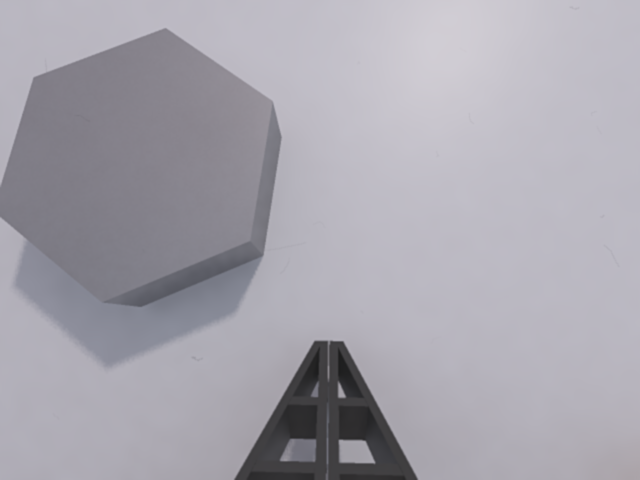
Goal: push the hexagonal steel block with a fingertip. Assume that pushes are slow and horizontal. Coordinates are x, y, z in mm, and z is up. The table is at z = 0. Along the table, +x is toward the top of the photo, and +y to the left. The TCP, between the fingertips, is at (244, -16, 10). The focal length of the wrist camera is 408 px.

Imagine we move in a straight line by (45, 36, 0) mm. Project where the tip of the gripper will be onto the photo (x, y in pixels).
(210, 202)

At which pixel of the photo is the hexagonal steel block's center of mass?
(153, 170)

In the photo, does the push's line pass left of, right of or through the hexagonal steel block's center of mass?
Right of it

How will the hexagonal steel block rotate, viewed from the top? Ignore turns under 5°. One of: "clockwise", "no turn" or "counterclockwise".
counterclockwise

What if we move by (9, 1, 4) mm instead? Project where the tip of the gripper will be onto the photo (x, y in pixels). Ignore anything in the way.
(324, 324)

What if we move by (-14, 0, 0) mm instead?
(328, 409)

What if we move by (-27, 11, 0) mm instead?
(287, 462)
